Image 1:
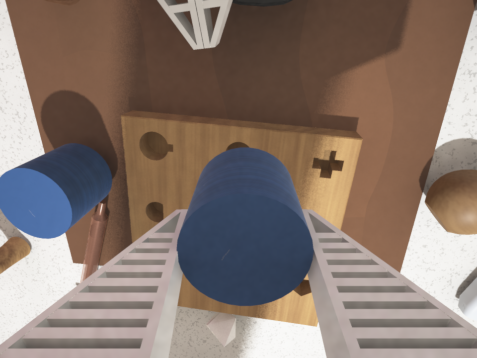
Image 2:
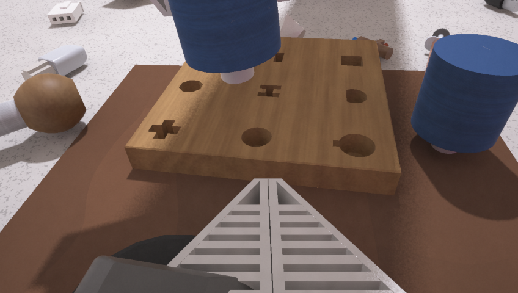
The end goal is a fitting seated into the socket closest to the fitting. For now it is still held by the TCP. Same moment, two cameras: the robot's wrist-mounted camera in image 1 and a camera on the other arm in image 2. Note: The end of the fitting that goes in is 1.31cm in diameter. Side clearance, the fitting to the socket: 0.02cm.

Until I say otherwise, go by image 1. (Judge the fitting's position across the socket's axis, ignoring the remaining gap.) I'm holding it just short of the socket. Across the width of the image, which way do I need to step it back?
To the left.
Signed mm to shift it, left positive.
6.1 mm
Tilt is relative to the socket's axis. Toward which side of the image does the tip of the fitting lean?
Left
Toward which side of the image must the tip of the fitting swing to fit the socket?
Right
